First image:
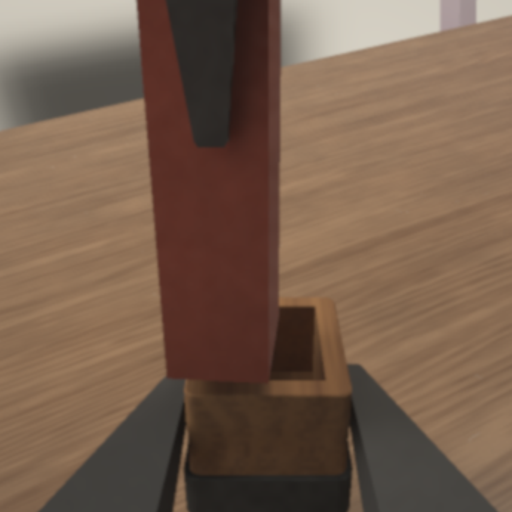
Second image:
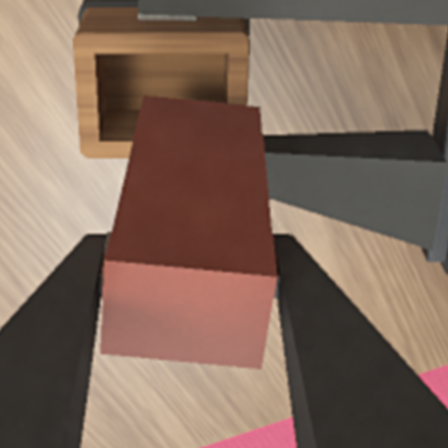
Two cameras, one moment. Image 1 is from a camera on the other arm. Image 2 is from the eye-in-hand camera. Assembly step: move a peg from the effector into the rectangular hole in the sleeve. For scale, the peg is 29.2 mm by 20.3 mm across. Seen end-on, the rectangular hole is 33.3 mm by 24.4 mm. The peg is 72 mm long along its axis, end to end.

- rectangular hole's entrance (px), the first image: (268, 339)
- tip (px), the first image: (227, 344)
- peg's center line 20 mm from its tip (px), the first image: (225, 260)
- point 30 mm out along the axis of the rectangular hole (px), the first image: (268, 219)
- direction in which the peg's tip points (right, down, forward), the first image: [0.00, 0.90, 0.43]
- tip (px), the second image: (198, 137)
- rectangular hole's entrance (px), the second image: (162, 98)
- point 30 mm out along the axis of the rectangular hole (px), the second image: (157, 151)
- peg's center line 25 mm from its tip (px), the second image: (194, 185)
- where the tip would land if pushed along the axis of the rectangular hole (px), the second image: (197, 130)
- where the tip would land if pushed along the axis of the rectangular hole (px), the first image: (228, 361)

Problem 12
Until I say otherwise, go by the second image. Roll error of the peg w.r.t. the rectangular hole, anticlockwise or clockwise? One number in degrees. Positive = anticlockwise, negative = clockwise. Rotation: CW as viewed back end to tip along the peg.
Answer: -5

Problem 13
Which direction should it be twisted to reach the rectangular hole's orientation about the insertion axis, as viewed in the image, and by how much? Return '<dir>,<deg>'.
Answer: counterclockwise,5

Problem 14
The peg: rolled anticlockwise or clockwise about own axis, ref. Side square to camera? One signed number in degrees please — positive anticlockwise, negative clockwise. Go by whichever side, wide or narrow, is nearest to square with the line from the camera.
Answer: -2

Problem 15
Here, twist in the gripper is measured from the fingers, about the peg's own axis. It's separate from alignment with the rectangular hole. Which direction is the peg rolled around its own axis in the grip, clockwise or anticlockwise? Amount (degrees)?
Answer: 5° clockwise

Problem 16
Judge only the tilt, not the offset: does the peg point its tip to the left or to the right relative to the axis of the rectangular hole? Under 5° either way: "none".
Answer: none

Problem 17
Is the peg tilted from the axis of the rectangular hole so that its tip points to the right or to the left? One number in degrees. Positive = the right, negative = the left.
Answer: +2

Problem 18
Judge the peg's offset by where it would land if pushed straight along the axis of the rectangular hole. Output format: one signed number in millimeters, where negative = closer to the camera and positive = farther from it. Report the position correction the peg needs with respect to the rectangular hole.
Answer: -8.5

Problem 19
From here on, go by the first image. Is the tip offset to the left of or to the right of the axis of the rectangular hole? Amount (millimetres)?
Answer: 9.1 mm left
